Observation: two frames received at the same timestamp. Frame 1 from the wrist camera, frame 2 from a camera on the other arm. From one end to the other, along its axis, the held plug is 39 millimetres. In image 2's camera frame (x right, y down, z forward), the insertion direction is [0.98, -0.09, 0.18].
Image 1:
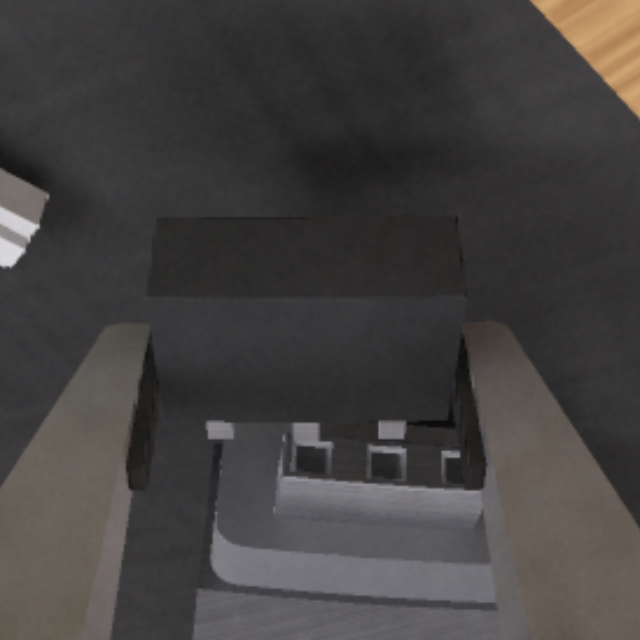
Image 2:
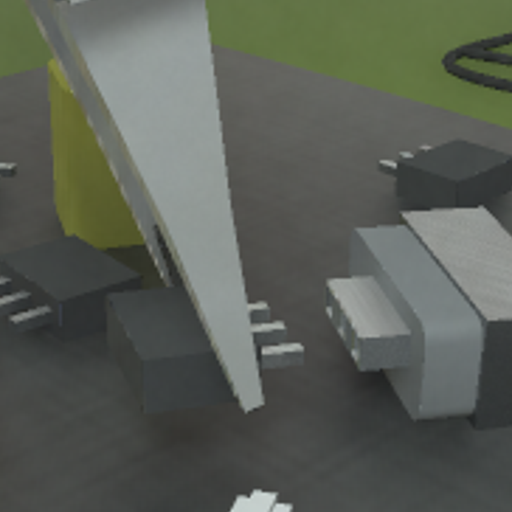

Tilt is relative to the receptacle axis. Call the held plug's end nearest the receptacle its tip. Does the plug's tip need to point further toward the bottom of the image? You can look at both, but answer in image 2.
Yes

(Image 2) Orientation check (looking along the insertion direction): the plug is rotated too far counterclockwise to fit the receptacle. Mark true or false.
True

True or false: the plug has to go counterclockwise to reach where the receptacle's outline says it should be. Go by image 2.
False.

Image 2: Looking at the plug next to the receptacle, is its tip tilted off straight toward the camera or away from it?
Its tip is tilted off away from the camera.

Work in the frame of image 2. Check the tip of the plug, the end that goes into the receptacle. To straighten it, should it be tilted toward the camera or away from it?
Toward the camera

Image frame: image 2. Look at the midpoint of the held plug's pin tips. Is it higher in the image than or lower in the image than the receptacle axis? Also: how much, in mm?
Lower, 0.7 mm

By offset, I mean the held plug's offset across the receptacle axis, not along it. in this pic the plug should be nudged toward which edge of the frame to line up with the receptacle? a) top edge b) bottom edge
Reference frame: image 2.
a

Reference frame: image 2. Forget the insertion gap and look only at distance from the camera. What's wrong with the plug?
Too close to the camera.

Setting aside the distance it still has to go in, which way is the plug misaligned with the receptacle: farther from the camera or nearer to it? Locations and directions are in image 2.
Nearer

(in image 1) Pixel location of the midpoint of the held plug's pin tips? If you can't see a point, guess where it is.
(306, 429)

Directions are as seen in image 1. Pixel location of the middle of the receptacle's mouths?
(387, 463)

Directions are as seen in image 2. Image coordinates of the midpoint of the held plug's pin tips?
(283, 331)

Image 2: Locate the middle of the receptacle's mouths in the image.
(341, 323)

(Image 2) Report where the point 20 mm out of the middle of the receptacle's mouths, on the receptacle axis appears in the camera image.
(263, 330)

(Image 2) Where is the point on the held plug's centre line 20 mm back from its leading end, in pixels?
(201, 341)

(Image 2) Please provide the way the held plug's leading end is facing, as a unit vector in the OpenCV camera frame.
[0.95, -0.12, 0.29]

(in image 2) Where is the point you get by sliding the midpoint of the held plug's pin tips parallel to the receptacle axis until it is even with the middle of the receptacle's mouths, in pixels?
(359, 325)

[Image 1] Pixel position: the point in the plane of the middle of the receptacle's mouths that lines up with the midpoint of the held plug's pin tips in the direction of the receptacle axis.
(292, 493)
